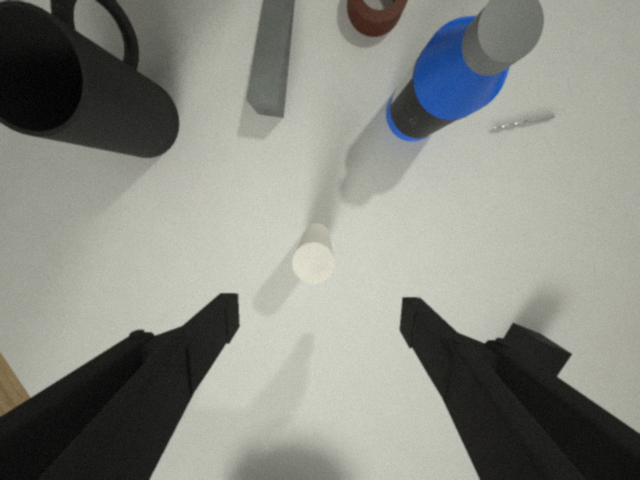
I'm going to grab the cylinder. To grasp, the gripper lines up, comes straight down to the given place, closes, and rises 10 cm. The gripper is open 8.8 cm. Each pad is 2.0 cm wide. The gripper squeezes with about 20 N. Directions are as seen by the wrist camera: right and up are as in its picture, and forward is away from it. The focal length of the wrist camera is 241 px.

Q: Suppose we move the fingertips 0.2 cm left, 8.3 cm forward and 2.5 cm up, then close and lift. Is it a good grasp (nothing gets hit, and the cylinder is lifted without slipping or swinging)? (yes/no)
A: yes

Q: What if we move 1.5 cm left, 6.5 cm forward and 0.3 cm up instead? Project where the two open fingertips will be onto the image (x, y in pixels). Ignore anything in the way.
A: (247, 283) and (355, 285)

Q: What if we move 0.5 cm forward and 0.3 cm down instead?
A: (242, 312) and (397, 316)

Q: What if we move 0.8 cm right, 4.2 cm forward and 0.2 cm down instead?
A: (269, 296) and (392, 298)

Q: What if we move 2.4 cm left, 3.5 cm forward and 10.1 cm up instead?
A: (221, 148) and (348, 151)
